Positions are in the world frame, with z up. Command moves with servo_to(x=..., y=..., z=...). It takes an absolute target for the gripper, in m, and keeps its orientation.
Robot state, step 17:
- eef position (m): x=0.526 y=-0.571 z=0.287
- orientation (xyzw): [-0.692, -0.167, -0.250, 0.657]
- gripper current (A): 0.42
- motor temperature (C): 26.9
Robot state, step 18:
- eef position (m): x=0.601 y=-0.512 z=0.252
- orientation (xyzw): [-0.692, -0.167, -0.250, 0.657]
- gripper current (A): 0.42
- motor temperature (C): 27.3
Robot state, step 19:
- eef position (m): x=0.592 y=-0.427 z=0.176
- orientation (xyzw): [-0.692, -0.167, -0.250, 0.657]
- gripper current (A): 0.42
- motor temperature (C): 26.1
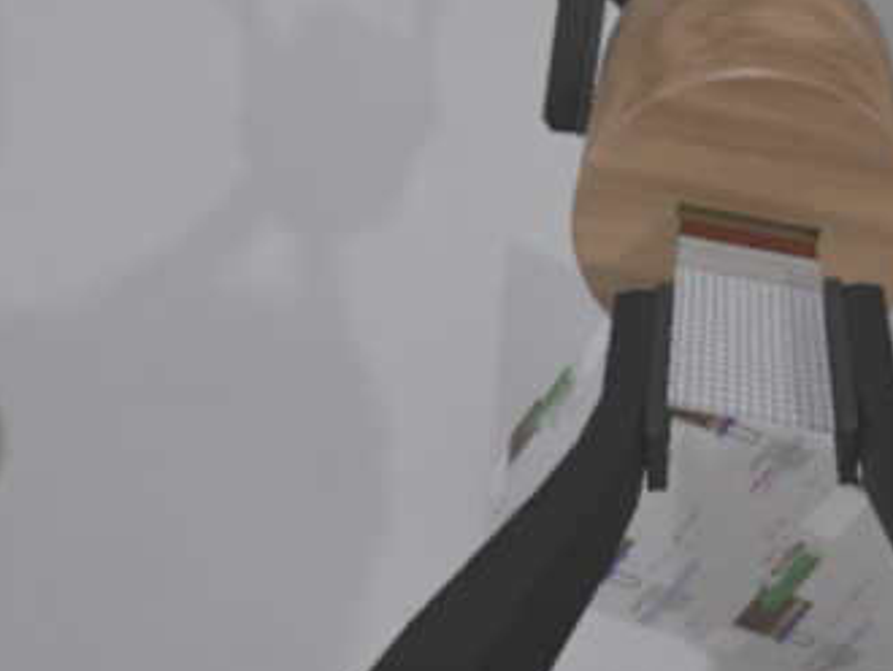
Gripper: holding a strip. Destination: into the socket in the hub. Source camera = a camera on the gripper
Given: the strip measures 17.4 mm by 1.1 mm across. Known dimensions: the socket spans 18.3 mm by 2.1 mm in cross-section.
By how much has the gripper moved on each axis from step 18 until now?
x=-0.009 y=0.085 z=-0.076

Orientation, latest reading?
[-0.692, -0.167, -0.250, 0.657]
